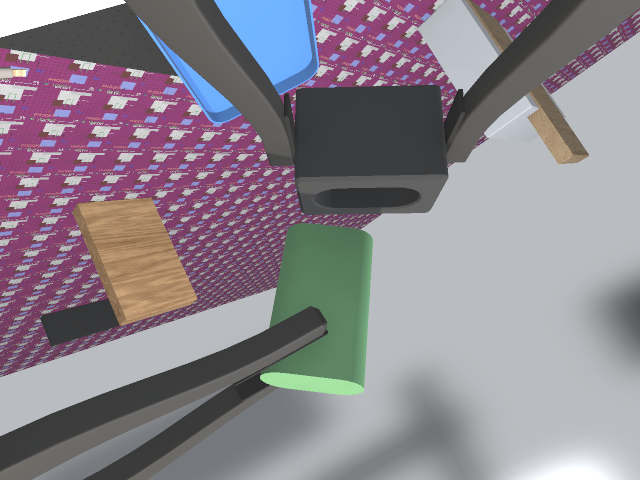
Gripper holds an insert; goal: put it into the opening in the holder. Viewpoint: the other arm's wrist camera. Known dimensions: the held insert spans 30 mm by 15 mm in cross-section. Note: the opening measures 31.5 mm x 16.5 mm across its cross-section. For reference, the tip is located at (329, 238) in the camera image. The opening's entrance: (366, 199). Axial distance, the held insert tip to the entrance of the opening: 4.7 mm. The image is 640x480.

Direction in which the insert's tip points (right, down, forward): [0.11, -0.83, 0.54]
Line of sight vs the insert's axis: 56.1°
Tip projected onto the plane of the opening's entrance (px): (329, 225)
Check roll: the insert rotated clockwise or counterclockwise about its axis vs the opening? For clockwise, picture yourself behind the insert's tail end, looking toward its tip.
Clockwise
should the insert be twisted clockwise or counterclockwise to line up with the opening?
counterclockwise
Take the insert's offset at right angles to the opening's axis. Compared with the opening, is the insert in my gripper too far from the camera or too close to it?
It's too far from the camera.
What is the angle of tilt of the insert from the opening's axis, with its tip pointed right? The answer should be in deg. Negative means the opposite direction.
5.6
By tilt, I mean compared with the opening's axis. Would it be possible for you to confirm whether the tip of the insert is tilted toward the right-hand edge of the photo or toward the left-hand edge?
It is tilted toward the right-hand edge.
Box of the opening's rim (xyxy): [314, 188, 419, 209]
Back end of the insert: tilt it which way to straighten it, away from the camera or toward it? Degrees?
Away from the camera, 17.2°
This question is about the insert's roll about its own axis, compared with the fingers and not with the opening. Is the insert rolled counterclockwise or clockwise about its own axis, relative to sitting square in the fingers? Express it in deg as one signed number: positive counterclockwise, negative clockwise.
0.0
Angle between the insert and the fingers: 52.5°
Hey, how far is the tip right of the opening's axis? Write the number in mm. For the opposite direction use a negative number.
-12
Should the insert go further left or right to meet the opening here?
right
